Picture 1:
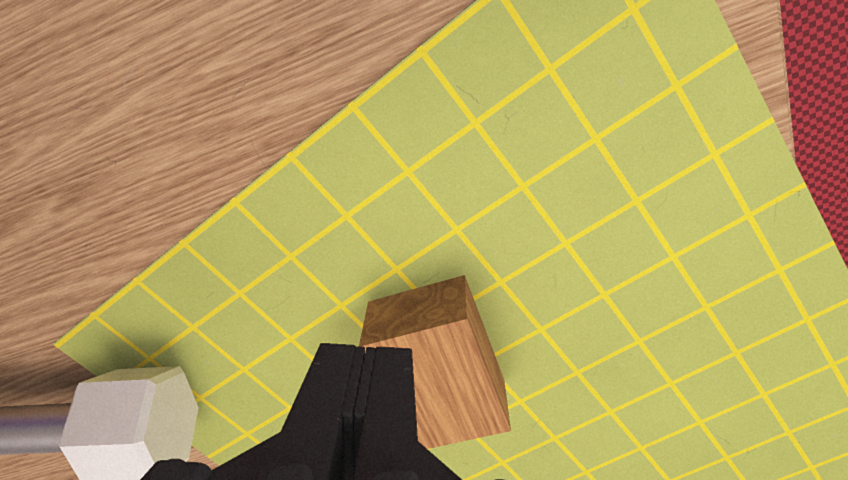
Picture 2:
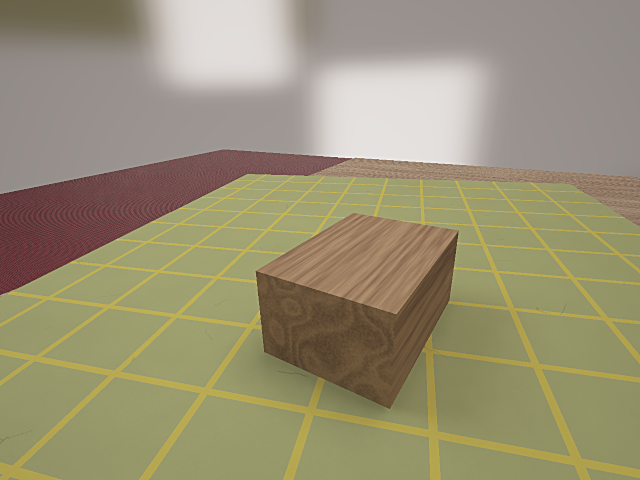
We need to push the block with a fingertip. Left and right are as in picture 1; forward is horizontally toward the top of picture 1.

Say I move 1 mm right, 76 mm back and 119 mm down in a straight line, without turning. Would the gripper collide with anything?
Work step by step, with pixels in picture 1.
Path of the gripper's tip: (366, 391) to (411, 322)
Height above the table: 140 mm to 20 mm
After 127 mm, a finger hits the block at (409, 333).
Answer: Yes
